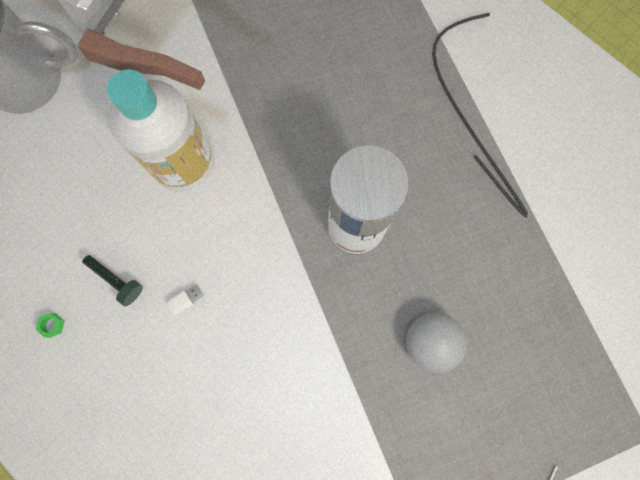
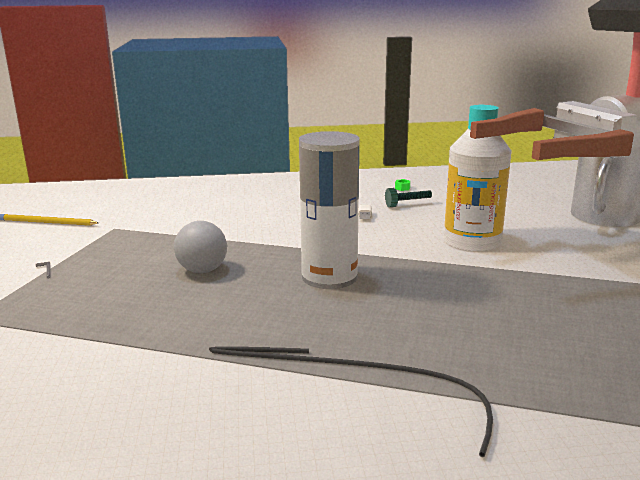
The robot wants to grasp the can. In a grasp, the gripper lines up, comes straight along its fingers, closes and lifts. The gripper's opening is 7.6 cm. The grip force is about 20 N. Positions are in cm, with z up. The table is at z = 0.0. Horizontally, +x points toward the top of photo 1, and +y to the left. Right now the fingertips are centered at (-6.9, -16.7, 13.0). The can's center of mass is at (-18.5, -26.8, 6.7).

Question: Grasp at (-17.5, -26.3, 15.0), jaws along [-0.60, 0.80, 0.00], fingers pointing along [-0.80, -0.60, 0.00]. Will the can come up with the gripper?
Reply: No
